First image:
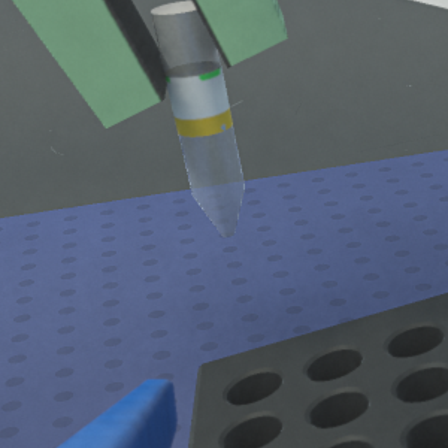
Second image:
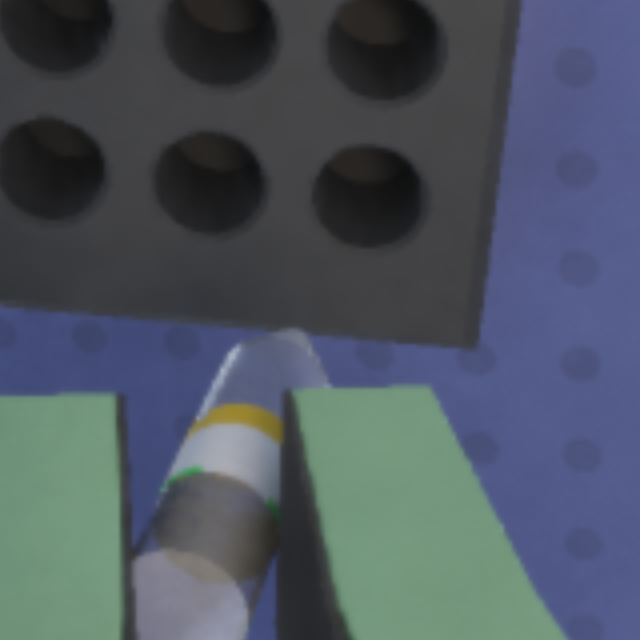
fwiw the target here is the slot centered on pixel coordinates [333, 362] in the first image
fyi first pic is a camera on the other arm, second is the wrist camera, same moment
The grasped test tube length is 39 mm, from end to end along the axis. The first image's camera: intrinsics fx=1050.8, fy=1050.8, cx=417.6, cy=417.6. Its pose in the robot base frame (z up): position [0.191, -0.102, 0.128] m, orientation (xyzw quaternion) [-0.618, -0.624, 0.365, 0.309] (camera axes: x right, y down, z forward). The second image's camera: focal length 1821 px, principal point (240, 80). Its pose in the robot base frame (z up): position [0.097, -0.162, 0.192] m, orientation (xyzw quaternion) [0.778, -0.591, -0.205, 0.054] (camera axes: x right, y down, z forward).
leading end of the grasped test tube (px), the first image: (228, 234)
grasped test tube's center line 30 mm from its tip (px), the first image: (191, 63)
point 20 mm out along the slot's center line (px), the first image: (301, 272)
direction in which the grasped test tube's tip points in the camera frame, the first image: [0.10, 0.83, 0.54]
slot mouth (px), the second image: (208, 186)
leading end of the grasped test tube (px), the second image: (294, 340)
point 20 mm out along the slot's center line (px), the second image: (189, 274)
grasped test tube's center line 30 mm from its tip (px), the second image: (211, 536)
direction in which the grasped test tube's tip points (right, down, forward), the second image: [0.22, -0.33, 0.92]
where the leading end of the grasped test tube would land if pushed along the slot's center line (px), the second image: (305, 193)
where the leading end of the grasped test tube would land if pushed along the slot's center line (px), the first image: (284, 377)
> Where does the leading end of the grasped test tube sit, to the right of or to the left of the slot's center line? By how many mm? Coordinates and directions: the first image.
left, 9.9 mm
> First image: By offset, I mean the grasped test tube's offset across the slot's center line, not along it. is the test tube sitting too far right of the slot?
no
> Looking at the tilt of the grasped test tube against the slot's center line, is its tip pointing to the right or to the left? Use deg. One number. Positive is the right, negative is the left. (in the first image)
-9
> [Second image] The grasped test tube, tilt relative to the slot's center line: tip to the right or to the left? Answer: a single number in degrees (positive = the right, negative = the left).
9
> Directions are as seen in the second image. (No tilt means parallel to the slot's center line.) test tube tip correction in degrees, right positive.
-9
